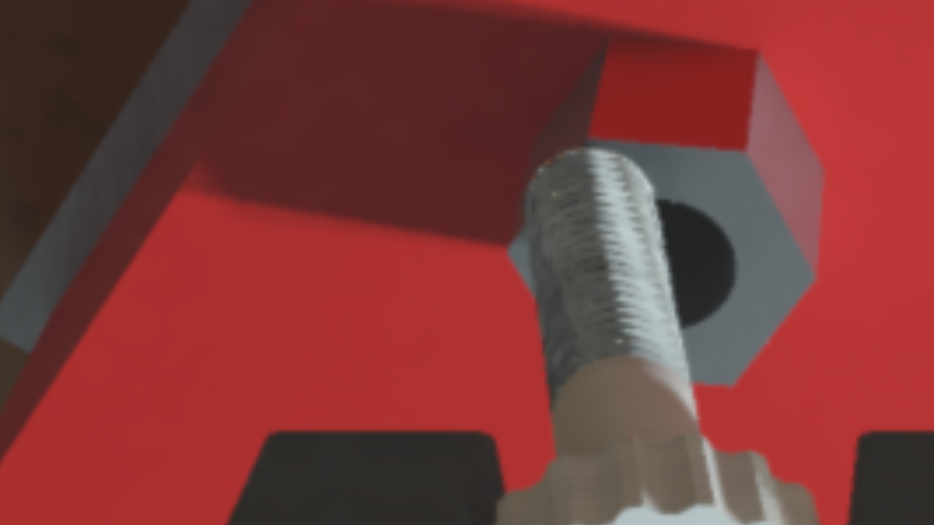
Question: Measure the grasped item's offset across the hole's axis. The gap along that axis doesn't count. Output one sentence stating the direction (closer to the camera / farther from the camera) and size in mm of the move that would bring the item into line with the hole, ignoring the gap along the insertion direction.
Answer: Move it 2.8 mm farther from the camera.

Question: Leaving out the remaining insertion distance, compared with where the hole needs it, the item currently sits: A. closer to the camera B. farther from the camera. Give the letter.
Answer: A

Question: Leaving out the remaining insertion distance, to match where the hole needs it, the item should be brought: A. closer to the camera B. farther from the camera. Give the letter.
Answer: B

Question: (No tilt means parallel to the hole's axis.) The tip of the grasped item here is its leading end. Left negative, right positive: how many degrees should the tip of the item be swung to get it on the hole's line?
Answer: 9°

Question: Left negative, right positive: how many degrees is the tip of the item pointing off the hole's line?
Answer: -9°

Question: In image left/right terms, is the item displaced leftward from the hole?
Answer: Yes

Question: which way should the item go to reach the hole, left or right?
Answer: right

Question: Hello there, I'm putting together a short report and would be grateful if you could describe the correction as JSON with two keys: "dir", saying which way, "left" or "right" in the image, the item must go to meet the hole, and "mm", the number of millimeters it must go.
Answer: {"dir": "right", "mm": 3.8}

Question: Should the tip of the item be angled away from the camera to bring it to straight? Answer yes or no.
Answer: no

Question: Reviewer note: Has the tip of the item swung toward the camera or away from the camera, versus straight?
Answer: The tip has swung 3° away from the camera.
